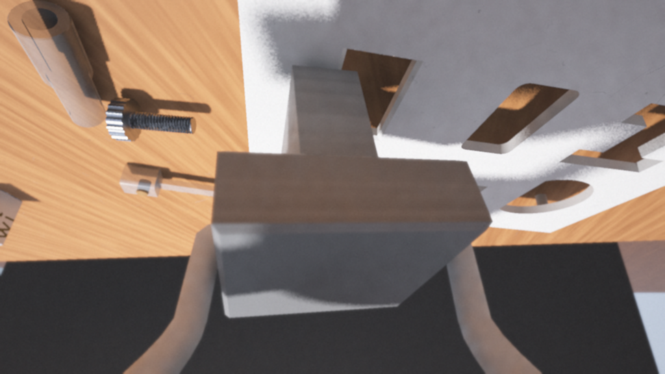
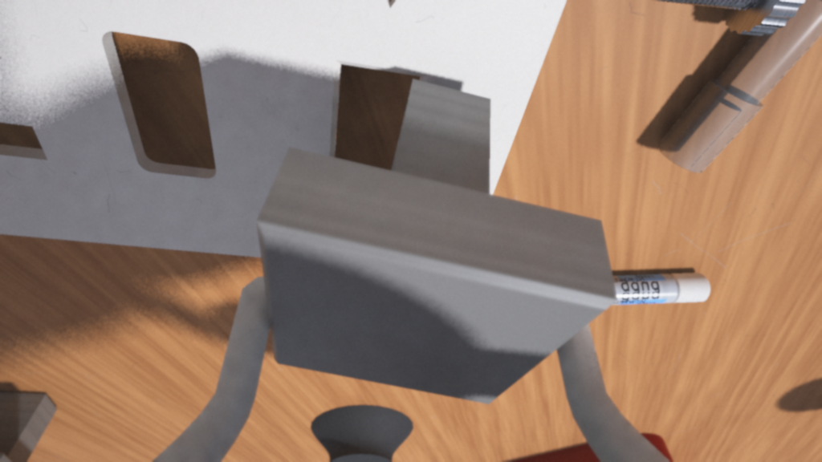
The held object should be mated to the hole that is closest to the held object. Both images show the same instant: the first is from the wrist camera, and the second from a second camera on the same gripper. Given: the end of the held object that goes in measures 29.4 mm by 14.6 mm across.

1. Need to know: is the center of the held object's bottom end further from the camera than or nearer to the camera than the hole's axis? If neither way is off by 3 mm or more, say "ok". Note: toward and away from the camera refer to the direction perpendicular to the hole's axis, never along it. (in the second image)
ok
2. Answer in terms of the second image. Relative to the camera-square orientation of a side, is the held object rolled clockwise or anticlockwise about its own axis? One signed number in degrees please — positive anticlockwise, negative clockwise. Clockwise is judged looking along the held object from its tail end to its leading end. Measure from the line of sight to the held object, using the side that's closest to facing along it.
-8
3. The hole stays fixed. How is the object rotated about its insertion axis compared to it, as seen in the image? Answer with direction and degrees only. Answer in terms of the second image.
clockwise 2 degrees
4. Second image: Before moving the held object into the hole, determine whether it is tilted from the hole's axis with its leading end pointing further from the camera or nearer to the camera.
nearer
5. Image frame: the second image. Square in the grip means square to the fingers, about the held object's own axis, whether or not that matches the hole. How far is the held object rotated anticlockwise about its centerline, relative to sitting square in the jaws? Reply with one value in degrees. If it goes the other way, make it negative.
-12
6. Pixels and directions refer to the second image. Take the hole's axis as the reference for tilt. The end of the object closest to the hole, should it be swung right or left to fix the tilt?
It should be swung left.
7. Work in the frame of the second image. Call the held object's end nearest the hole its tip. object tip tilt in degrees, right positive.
9
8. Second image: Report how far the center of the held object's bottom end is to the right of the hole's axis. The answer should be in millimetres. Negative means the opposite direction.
+12.8
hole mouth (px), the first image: (364, 102)
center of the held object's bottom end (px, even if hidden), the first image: (314, 113)
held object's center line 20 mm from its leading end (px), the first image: (322, 176)
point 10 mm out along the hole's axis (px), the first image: (364, 135)
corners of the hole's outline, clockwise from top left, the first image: (347, 52), (417, 63), (377, 138), (324, 131)
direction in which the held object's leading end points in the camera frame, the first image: [-0.12, -0.82, 0.56]
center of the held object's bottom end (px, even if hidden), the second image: (433, 145)
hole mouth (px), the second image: (372, 141)
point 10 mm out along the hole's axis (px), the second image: (371, 168)
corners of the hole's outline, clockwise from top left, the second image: (339, 65), (422, 78), (398, 200), (331, 193)
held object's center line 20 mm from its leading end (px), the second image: (423, 217)
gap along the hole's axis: 3.3 mm
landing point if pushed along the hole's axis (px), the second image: (431, 136)
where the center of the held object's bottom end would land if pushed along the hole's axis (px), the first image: (315, 103)
